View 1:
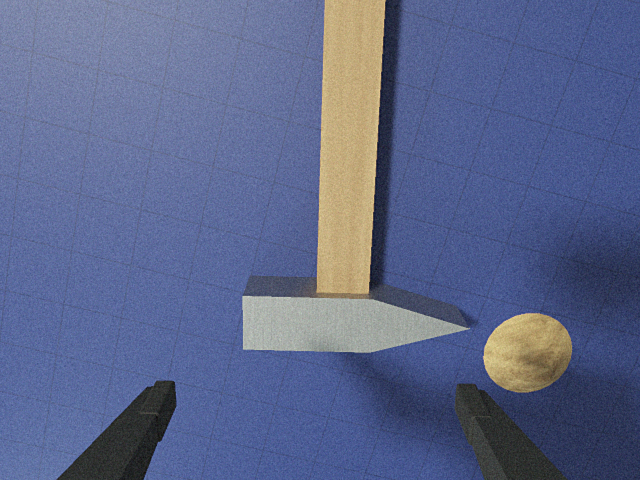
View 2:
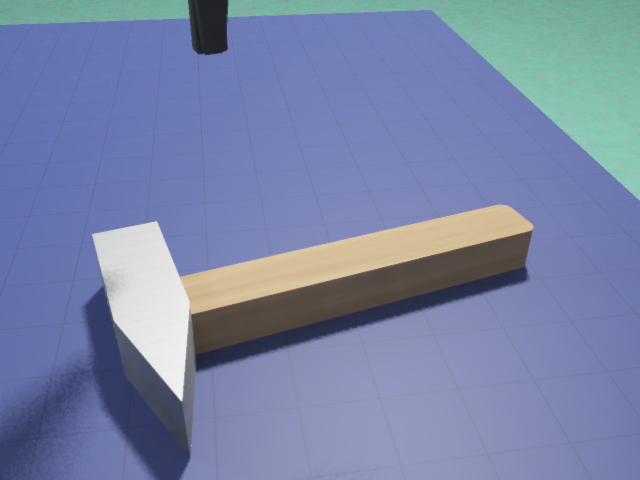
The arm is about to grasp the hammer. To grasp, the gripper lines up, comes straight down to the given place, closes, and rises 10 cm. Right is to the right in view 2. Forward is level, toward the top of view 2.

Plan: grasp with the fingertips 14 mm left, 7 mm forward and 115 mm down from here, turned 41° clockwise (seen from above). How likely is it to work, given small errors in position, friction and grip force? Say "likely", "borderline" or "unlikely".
unlikely
